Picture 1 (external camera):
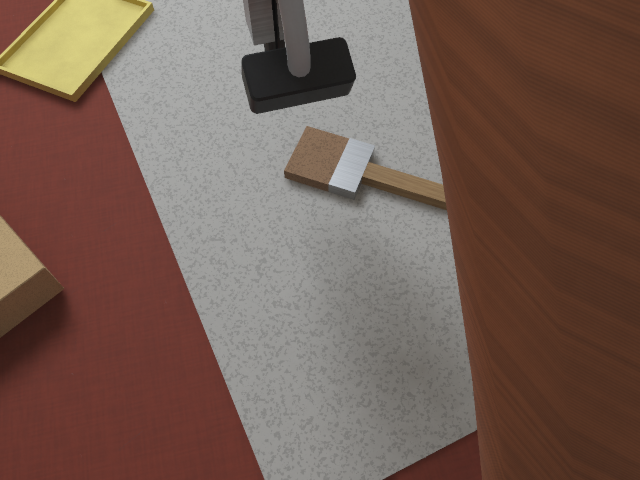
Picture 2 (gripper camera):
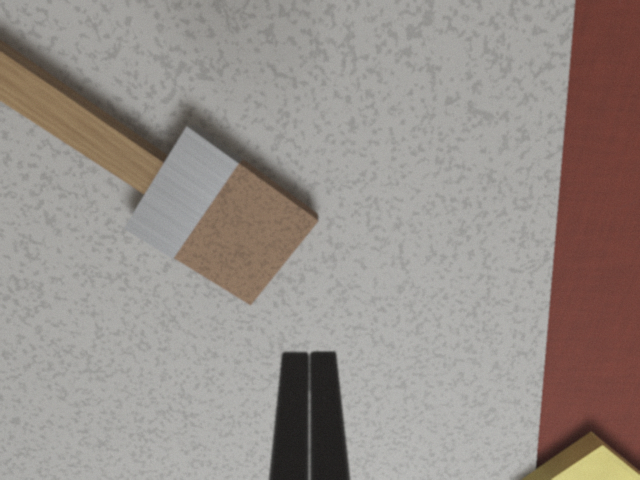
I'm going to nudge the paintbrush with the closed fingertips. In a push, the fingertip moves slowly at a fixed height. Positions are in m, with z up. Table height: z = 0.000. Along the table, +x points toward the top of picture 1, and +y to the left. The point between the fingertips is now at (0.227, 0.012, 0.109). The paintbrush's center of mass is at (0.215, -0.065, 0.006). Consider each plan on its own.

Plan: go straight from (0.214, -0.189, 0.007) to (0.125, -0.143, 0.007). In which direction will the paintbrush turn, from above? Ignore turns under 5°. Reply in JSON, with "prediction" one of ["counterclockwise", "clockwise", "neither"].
{"prediction": "clockwise"}

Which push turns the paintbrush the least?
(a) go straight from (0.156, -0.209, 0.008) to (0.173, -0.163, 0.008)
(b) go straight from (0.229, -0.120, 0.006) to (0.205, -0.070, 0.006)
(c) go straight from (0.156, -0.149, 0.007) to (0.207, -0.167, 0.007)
(a)

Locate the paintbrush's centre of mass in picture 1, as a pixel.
(367, 173)

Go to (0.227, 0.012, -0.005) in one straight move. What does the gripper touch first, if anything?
The paintbrush

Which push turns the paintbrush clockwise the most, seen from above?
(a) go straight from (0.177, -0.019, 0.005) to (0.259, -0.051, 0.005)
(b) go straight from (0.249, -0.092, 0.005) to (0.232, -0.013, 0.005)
(a)

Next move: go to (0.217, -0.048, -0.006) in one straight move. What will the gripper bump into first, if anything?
The paintbrush

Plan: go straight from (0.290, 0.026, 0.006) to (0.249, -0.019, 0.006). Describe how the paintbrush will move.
It slides along with almost no turn.

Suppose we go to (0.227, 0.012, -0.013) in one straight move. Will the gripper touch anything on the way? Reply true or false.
true
